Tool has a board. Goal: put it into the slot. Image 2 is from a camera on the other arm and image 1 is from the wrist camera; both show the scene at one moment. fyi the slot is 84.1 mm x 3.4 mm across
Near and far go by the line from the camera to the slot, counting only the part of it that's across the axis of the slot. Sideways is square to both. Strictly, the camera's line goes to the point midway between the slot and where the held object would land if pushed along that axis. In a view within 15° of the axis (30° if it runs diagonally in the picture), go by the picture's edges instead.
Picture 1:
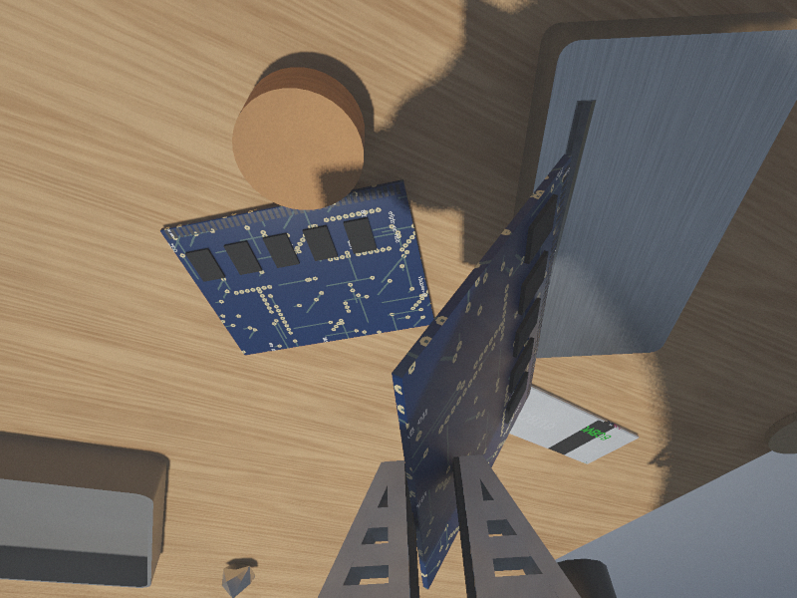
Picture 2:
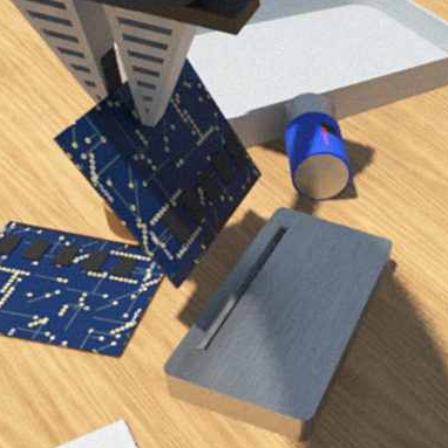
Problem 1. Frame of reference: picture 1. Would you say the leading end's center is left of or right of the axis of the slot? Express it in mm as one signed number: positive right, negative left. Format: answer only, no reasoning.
-9
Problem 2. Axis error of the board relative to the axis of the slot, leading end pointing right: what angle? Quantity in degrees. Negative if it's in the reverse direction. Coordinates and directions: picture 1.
31
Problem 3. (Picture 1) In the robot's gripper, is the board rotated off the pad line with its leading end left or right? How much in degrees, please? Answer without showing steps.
34 degrees right
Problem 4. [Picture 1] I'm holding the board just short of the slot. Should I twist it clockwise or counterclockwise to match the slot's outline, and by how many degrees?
Clockwise, 3 degrees.
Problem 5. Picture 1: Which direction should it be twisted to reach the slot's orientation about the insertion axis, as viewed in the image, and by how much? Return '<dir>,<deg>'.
clockwise,3
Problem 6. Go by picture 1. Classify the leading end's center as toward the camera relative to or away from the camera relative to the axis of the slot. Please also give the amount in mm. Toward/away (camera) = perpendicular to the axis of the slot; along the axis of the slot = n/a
6 mm toward
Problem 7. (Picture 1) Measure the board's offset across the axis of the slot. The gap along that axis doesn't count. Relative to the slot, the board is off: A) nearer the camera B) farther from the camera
A
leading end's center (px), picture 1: (543, 299)
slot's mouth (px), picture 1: (553, 238)
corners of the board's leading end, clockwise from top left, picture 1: (563, 162), (570, 163), (530, 389), (526, 387)
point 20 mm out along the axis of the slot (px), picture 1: (573, 281)
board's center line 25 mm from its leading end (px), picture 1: (506, 363)
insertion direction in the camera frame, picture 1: [-0.03, -0.69, 0.72]
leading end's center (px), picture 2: (223, 225)
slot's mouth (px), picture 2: (247, 281)
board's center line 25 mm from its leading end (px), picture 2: (188, 177)
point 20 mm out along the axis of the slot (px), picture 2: (246, 248)
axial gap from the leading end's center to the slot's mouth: 28 mm
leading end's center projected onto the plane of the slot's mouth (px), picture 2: (226, 272)
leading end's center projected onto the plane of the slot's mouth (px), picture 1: (520, 237)
